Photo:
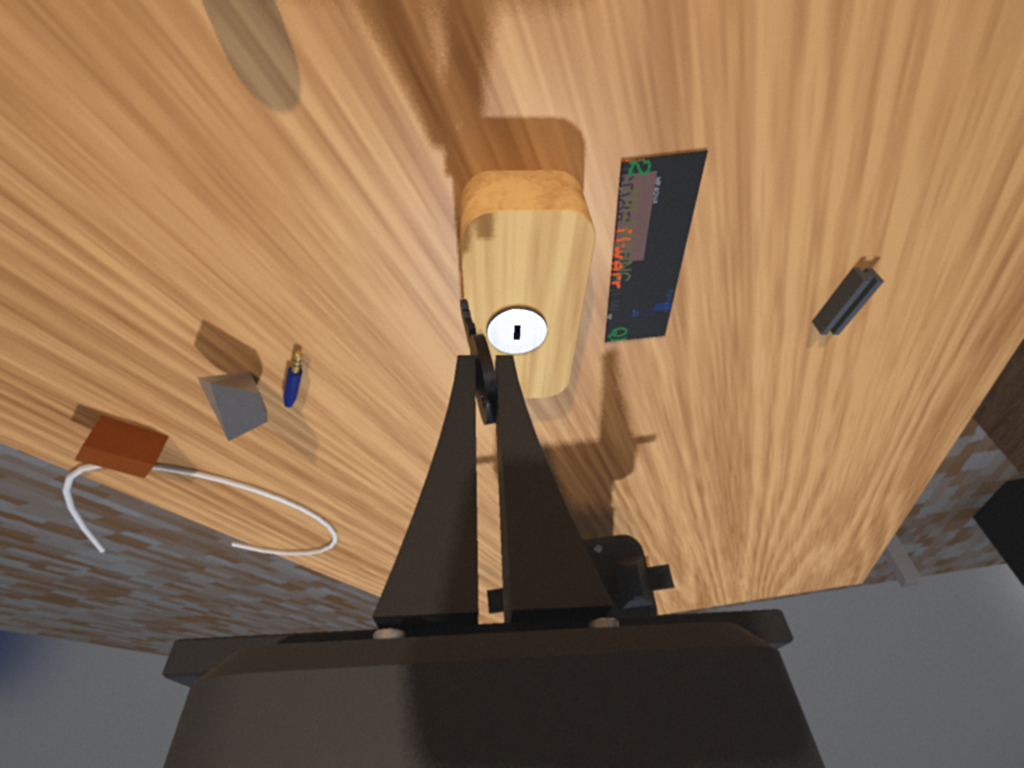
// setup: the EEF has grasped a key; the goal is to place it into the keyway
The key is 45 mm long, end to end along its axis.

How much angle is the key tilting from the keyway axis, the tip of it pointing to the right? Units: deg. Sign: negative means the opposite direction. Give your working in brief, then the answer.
Tip at (463, 301)
30 mm back along its center line: (481, 372)
If it were straight, that would be at (462, 368)
The difference has a component of 18.3 px to the right
At about 3.38 px/mm, that's 18.3 / 3.38 = 5.4 mm
Its back end leans asin(5.4 / 30) = 10° that way, so its tip points to the left
=> -10

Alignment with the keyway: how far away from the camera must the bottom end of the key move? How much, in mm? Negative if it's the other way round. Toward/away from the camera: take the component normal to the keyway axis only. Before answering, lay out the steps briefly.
Tip at (463, 301), keyway at (517, 332)
Gap along the axis ≈ 11.1 mm
Pushed straight in, it lands at (463, 280)
Its miss has a component of 53.8 px nearer to the camera
Scale that way ≈ 2.05 px/mm
Offset = 53.8 / 2.05 = 26.2 mm
=> 26.2

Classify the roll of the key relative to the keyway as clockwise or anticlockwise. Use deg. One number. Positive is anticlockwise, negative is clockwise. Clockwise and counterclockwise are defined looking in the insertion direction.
-2

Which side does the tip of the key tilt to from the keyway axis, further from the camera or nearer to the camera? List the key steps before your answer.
If it were straight, the key would be seen about 40° from end-on
It's seen about 46° from end-on
Its back end leans 46 - 40 = 6° further from the camera, so its tip points nearer to the camera
=> nearer

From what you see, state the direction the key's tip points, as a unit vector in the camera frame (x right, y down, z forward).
[-0.24, -0.80, 0.55]

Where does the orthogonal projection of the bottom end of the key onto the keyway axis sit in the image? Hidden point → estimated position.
(519, 353)

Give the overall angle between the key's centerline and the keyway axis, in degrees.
12
